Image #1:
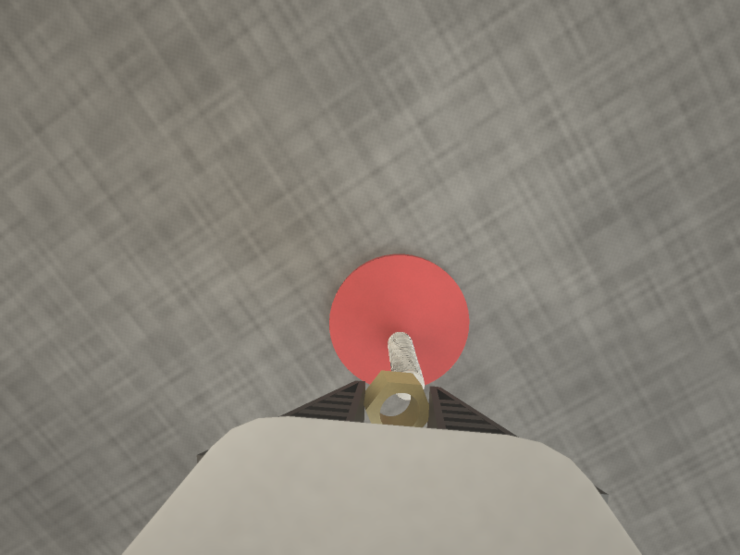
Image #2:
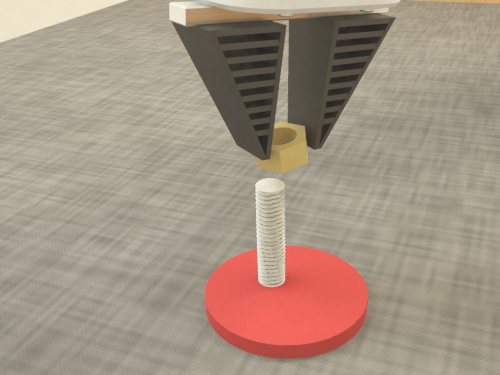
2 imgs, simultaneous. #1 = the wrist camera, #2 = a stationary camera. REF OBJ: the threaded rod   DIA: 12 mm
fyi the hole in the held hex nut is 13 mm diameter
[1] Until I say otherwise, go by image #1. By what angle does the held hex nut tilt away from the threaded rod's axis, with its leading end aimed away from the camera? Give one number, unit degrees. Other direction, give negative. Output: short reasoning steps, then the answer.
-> If it were straight, the held hex nut would be seen about 28° from end-on
It's seen about 28° from end-on
Its rear end leans 28 - 28 = 0°
=> 0
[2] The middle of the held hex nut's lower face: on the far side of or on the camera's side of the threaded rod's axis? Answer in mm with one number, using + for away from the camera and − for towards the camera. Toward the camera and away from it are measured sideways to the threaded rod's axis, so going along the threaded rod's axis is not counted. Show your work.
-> Image #1: leading end at [392, 398], threaded rod at [408, 386]
Image #2: leading end at [283, 158], threaded rod at [270, 184]
Let g be the gap along the axis, d the offset away from image #1's camera, and s the offset to the right in image #1
s ≈ -6.4 mm
In image #1 it looks 2.9 mm out along the axis: 0.45 g + 0.89 d + 0.04 s = 2.9
In image #2 it looks 10.1 mm out along the axis: 0.89 g + 0.32 d - 0.32 s = 10.1
Solving: g = 9.5 mm, d = -1.3 mm
=> -1.3
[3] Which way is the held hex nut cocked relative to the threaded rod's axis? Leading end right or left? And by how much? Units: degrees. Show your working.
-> Leading end at [392, 398]
10 mm back along its center line: [399, 412]
If it were straight, that would be at [394, 413]
The difference has a component of 5.9 px right
At about 3.16 px/mm, that's 5.9 / 3.16 = 1.9 mm
Its rear end leans asin(1.9 / 10) = 11° that way, so its leading end points left
=> left, 11°
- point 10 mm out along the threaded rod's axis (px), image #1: [411, 399]
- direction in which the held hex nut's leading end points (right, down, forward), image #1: [-0.17, -0.13, 0.98]
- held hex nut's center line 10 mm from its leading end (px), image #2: [279, 136]
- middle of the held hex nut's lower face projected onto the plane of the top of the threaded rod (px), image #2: [283, 179]
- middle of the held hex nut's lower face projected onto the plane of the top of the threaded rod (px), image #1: [391, 385]
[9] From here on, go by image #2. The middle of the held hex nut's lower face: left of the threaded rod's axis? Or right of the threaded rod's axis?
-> right
